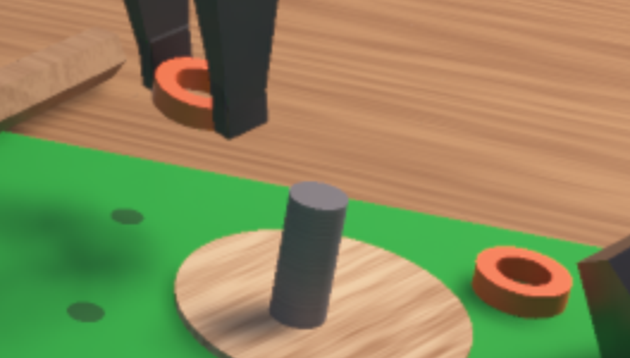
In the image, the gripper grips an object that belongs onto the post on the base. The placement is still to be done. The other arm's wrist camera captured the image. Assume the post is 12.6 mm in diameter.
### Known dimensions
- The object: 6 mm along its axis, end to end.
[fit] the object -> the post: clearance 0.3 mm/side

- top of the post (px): (318, 195)
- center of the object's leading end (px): (197, 105)
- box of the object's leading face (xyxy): [151, 80, 244, 131]
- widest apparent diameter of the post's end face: 60 px
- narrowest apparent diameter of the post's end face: 26 px
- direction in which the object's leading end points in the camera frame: [-0.21, 0.88, 0.44]
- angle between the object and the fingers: 17°
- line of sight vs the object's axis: 60°
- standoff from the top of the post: 1.6 mm
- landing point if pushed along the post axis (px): (196, 111)

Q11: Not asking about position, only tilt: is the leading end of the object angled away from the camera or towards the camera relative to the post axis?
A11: away

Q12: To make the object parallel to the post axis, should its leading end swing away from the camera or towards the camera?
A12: towards

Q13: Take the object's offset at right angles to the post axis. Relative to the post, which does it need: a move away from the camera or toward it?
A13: toward

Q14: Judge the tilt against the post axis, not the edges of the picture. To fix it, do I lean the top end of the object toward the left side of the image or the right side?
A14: Left side

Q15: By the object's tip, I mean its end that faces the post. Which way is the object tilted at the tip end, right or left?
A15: Left
